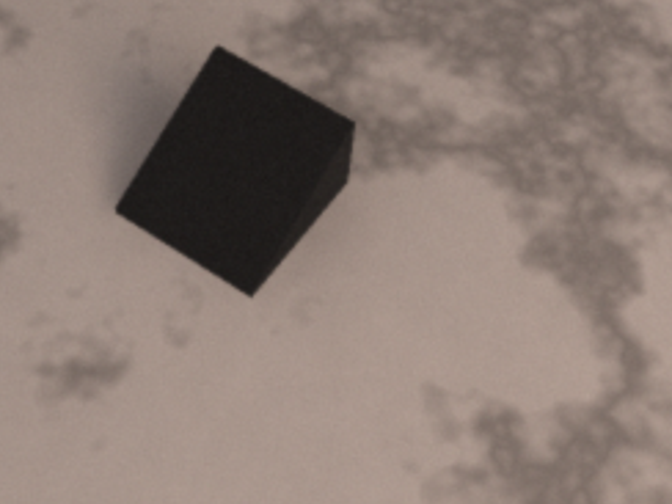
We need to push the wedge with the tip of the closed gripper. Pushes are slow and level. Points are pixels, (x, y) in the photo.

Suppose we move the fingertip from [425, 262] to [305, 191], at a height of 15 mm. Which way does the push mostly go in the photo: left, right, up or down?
left

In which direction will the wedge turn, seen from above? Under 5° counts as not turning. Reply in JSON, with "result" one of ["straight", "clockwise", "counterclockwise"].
{"result": "straight"}
